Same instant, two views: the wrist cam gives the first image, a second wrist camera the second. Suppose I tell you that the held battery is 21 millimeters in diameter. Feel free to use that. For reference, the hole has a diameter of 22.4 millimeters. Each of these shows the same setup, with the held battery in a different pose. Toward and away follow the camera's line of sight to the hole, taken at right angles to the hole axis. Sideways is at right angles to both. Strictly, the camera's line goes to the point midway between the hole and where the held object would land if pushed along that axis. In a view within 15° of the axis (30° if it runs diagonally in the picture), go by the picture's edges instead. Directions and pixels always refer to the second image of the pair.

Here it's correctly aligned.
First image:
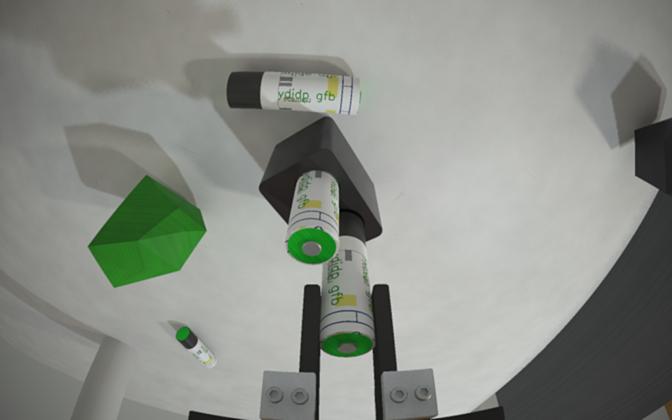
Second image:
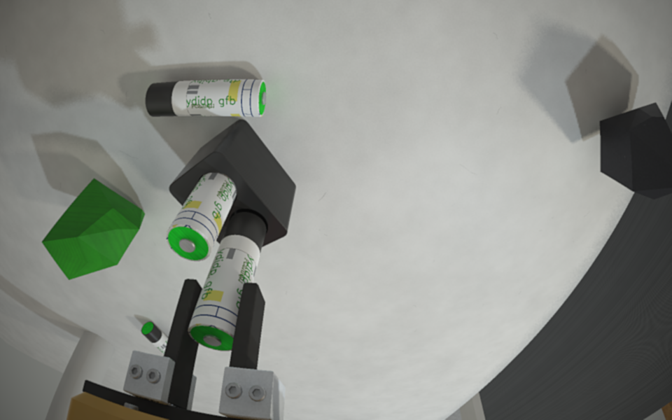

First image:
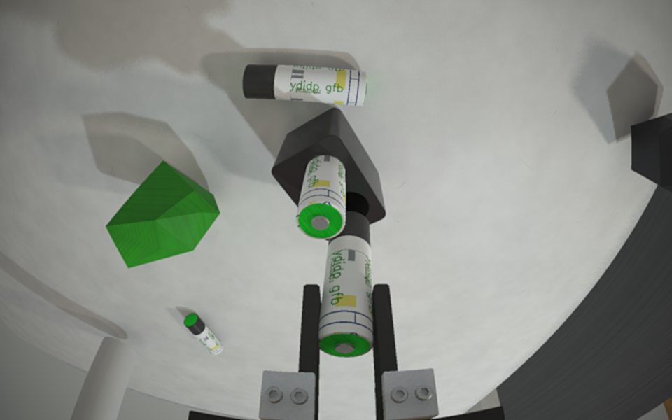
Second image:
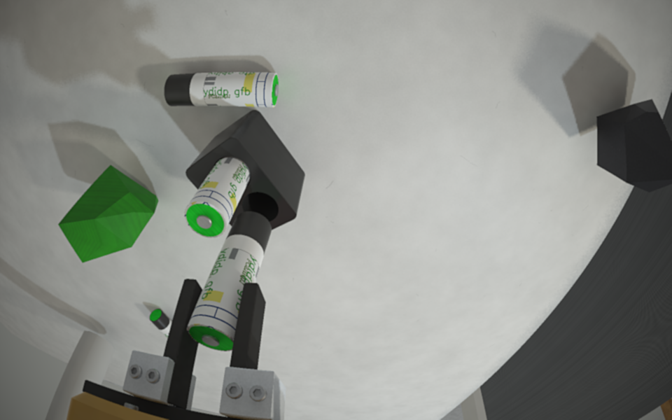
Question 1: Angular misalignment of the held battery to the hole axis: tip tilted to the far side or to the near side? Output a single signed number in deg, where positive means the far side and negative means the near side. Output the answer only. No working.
-1

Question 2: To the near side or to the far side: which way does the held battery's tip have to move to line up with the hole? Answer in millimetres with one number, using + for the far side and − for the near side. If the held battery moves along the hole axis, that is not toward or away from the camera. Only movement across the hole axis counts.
+0.1

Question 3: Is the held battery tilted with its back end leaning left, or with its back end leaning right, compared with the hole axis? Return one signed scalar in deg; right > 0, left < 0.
-2
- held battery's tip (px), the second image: (253, 226)
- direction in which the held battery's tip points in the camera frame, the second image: [0.06, -0.60, 0.80]
